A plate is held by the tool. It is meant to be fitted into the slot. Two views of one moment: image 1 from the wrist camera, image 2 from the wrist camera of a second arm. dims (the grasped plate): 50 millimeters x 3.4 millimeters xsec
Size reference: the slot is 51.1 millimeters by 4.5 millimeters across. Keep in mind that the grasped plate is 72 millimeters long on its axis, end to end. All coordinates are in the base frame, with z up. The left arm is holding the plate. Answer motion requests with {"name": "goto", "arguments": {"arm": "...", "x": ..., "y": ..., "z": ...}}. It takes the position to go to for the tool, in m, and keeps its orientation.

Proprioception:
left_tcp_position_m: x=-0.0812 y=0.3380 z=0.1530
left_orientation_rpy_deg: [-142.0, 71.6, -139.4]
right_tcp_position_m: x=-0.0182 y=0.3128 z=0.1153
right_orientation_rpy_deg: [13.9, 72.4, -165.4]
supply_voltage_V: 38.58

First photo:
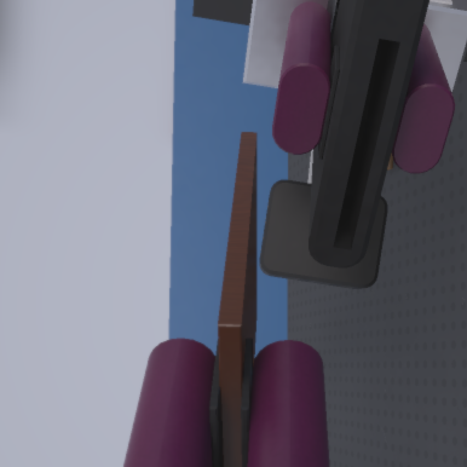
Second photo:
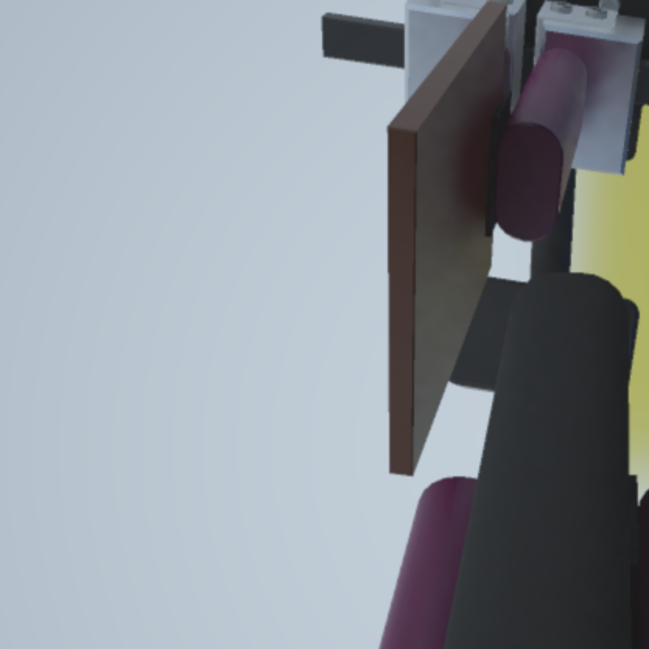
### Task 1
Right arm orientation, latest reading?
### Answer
[13.9, 72.4, -165.4]
